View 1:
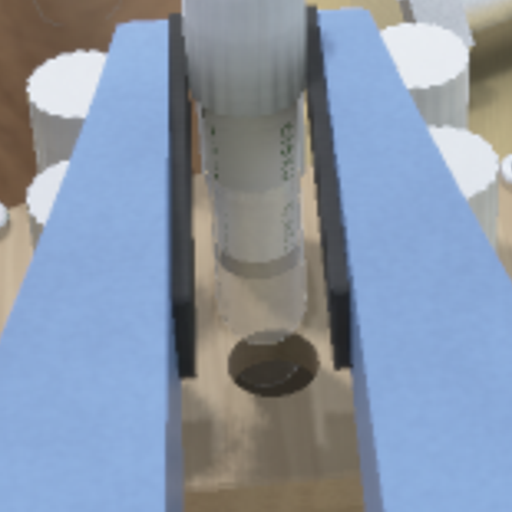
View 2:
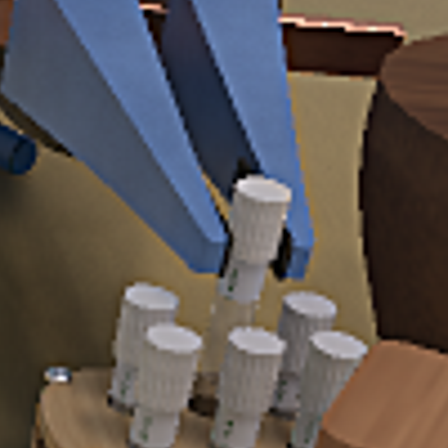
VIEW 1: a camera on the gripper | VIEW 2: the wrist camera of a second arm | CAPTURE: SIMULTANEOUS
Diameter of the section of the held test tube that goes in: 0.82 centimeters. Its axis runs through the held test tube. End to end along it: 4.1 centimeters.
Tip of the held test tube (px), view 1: (264, 331)
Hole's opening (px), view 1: (273, 362)
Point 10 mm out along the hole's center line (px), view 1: (269, 286)
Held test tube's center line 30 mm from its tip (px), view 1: (247, 72)
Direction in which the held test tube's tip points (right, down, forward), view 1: [0.06, 0.84, 0.54]
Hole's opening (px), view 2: (207, 406)
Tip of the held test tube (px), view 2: (215, 382)
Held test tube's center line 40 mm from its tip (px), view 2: (262, 196)
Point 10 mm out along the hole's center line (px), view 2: (217, 362)
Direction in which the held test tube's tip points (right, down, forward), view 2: [-0.13, 0.83, 0.55]
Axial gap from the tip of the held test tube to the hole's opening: 5.1 mm
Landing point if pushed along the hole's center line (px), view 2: (209, 404)
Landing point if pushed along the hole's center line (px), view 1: (266, 370)
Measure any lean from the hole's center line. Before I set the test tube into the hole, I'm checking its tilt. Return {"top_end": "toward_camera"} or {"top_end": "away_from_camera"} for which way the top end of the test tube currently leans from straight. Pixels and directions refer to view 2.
{"top_end": "toward_camera"}
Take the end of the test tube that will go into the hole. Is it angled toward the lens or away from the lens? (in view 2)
Away from the lens
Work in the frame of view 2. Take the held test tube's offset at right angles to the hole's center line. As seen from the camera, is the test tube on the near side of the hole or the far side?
far
